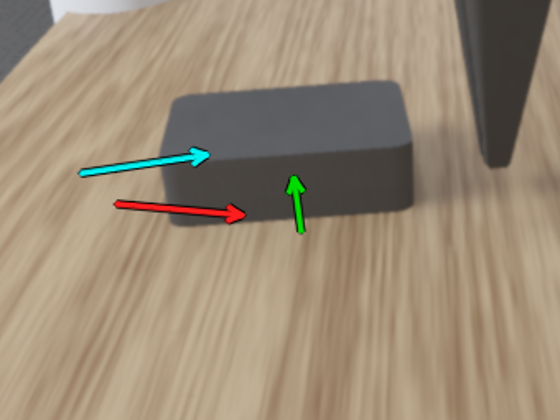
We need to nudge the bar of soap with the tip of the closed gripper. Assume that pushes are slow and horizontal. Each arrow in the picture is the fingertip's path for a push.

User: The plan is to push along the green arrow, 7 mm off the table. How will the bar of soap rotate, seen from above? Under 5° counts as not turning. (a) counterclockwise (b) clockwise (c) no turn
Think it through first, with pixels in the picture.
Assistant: The push goes from (301, 230) to (293, 178).
In the picture, it goes mostly up.
The center of mass is at (288, 149). Projected to the push's height, it's at (289, 164).
The push's line passes through the center of mass.
Pushing up, through the center of mass, slides it with almost no turn.
Answer: c
